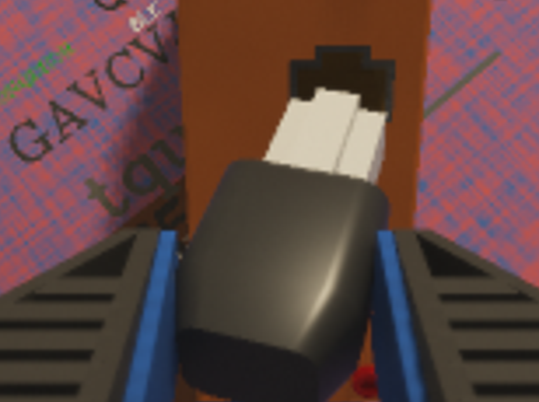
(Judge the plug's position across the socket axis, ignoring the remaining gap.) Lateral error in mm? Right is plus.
-1.1 mm

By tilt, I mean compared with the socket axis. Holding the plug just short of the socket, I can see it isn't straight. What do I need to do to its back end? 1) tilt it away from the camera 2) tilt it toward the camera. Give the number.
2

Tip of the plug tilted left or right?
Right
